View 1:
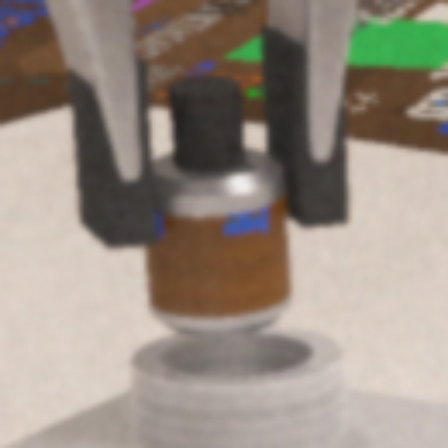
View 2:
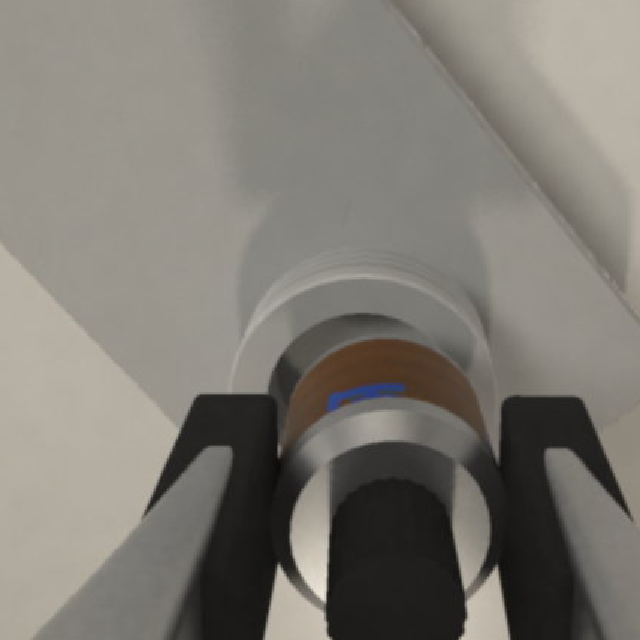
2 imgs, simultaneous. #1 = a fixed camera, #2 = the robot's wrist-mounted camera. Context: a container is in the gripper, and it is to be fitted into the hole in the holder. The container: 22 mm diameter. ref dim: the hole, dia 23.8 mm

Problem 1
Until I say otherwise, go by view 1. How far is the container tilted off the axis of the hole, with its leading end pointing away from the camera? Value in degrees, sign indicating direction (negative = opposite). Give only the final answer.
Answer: +3
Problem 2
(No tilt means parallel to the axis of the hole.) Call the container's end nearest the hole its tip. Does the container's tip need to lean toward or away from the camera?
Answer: It needs to lean toward the camera.
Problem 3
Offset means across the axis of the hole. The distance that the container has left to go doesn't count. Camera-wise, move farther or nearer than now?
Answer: Farther
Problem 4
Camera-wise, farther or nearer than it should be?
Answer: Nearer
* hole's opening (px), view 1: (237, 354)
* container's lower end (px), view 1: (222, 317)
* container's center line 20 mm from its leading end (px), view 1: (212, 192)
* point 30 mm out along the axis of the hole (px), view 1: (227, 166)
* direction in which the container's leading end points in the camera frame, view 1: [0.03, 0.92, 0.38]
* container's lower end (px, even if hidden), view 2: (383, 418)
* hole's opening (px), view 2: (363, 403)
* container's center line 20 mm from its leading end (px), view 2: (389, 506)
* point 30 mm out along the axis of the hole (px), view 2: (353, 548)
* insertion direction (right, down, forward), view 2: [-0.01, -0.25, 0.97]
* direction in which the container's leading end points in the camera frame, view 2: [-0.05, -0.20, 0.98]
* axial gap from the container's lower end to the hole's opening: 0.0068 m
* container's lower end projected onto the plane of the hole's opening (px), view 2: (383, 393)
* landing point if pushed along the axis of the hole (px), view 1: (224, 359)
